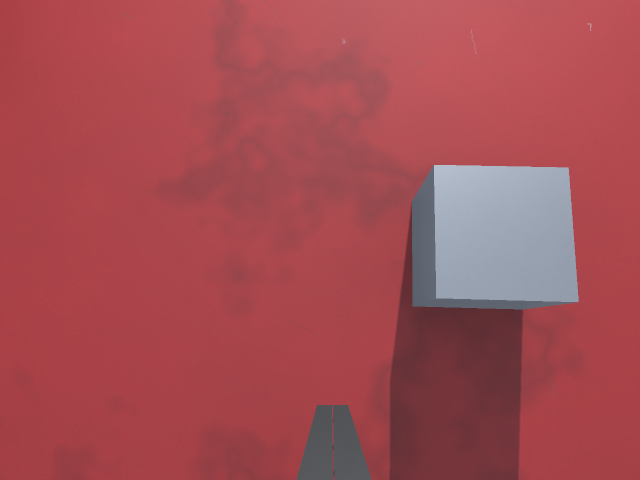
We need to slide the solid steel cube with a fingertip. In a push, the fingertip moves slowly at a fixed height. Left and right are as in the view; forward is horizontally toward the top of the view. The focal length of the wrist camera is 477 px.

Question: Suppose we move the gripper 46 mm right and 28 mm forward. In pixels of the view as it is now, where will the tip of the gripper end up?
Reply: (534, 299)

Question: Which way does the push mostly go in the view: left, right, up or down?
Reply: right

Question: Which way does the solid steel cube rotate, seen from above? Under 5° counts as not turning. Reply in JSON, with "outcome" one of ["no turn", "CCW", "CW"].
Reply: {"outcome": "CCW"}

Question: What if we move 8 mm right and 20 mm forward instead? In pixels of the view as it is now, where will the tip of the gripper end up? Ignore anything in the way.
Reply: (369, 333)
